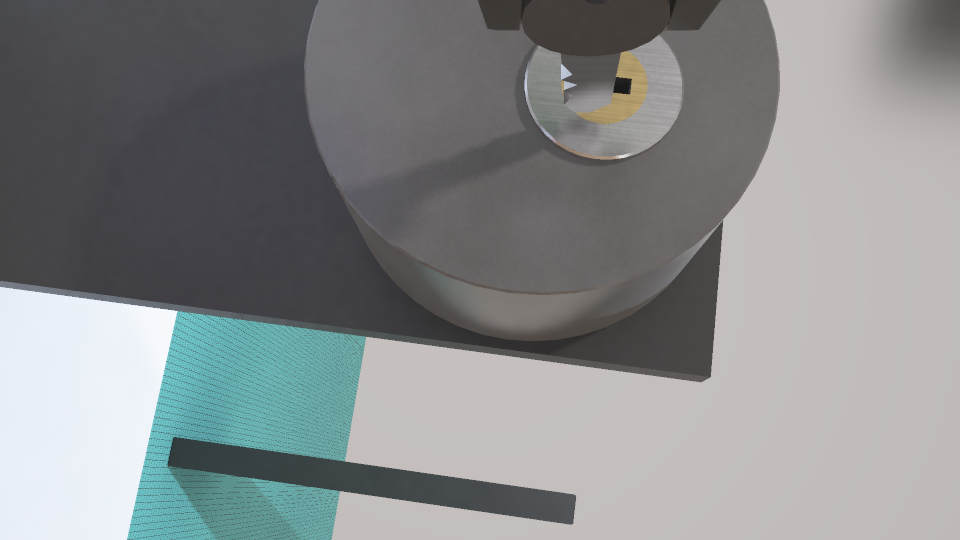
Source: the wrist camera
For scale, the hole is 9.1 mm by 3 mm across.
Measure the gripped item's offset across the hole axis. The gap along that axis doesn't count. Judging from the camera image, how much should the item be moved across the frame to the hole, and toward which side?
2.8 mm toward the right
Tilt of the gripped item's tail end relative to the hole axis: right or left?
Left
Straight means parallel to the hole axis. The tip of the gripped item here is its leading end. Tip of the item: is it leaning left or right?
Right.
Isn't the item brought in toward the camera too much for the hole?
Yes
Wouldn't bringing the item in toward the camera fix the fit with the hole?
No
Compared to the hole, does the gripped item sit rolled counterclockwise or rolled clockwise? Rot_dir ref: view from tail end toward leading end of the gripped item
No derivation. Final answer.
Counterclockwise
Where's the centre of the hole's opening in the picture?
[604, 83]
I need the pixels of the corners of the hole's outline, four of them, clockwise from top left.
[578, 72], [631, 78], [630, 94], [576, 88]
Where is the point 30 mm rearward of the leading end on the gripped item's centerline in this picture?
[595, 6]
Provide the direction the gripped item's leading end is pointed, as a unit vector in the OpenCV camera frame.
[0.05, 0.26, 0.96]
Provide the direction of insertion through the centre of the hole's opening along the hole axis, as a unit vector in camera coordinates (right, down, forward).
[0.02, 0.24, 0.97]
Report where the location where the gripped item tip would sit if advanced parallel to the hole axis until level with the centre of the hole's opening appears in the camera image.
[579, 115]
